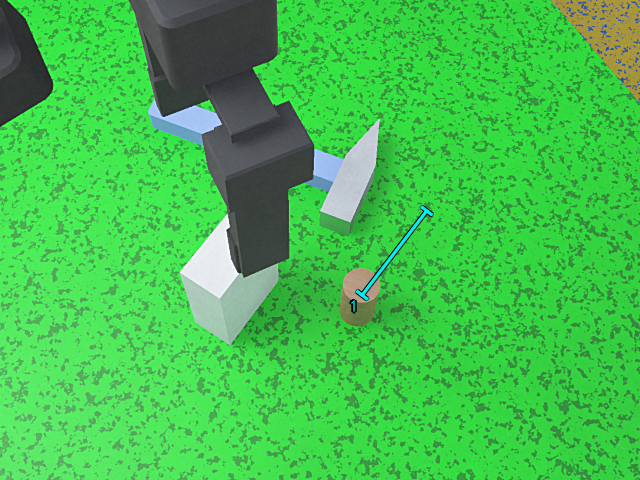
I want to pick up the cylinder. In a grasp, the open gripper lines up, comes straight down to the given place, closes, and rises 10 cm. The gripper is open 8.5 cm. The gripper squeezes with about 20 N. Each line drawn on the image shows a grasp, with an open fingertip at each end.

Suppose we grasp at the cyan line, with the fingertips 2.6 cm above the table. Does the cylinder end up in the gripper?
No.

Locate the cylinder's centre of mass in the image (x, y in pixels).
(359, 298)
